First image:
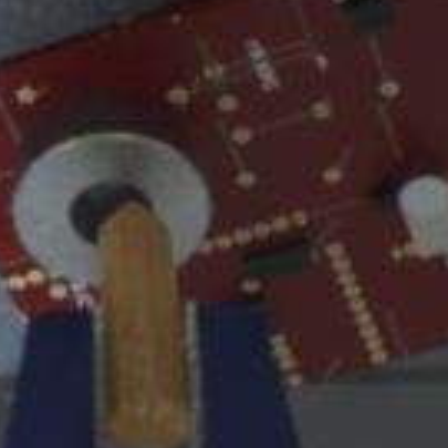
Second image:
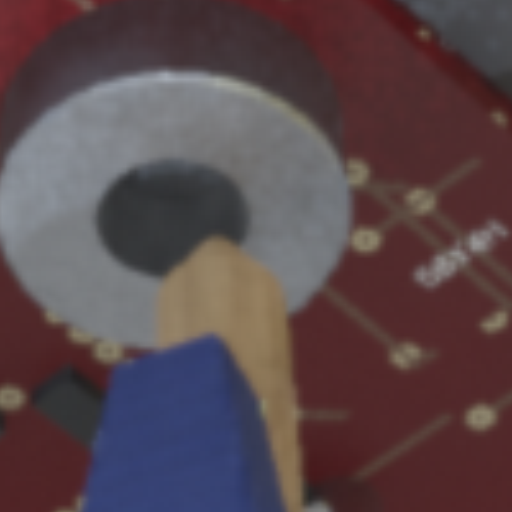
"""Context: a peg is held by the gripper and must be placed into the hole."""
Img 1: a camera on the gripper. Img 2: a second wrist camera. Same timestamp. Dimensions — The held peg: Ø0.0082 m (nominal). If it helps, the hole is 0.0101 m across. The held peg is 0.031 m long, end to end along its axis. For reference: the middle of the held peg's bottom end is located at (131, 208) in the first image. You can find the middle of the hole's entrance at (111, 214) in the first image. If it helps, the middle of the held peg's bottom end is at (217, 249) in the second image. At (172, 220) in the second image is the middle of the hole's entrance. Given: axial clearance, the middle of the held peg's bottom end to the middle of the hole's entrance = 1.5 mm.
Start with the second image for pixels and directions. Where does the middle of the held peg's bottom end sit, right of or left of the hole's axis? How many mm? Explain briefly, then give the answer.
Tip at (217, 249), hole at (172, 220)
Gap along the axis ≈ 1.5 mm
Pushed straight in, it lands at (216, 234)
Its miss has a component of 43.8 px right
Scale that way ≈ 15.33 px/mm
Offset = 43.8 / 15.33 = 2.9 mm
Answer: 2.9 mm right
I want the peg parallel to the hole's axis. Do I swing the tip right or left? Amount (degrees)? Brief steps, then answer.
Tip at (217, 249)
10 mm back along its center line: (223, 361)
If it were straight, that would be at (221, 357)
The difference has a component of 2.4 px right
At about 16.22 px/mm, that's 2.4 / 16.22 = 0.1 mm
Its rear end leans asin(0.1 / 10) = 1° that way, so its tip points left
Answer: 1° right
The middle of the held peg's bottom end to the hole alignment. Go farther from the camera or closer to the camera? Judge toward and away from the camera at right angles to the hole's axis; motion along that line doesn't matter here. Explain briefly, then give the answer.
The second image: tip at (217, 249), hole at (172, 220)
The first image: tip at (131, 208), hole at (111, 214)
Let g be the gap along the axis, d the offset away from the second image's camera, and s the offset to the right in the second image
s ≈ 2.9 mm
In the second image it looks 1.9 mm out along the axis: 0.64 g + 0.76 d - 0.01 s = 1.9
In the first image it looks 2.3 mm across the axis (right is positive): 0.93 d + 0.37 s = 2.3
Solving: g = 1.4 mm, d = 1.3 mm
Answer: Closer
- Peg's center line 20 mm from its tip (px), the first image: (144, 338)
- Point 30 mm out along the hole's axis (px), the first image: (116, 418)
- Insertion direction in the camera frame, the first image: [0.00, -0.51, 0.86]
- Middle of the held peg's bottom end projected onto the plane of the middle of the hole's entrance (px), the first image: (131, 200)
